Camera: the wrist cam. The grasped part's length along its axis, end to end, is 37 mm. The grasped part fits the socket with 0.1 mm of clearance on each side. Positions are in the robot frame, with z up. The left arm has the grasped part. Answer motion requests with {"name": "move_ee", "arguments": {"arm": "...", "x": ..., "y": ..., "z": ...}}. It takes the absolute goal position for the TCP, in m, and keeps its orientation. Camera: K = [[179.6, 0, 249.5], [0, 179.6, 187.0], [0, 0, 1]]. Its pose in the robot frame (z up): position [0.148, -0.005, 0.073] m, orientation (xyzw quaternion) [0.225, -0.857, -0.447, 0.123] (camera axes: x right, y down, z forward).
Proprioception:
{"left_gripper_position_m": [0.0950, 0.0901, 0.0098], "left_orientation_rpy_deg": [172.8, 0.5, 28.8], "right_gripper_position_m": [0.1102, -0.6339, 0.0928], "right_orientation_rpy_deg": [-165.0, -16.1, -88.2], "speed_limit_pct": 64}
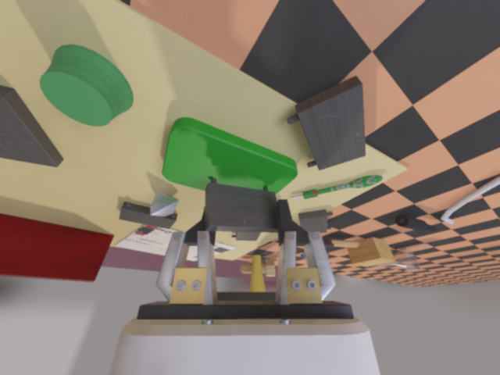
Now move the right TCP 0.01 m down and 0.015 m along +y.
{"name": "move_ee", "arguments": {"arm": "right", "x": 0.1102, "y": -0.6189, "z": 0.0828}}
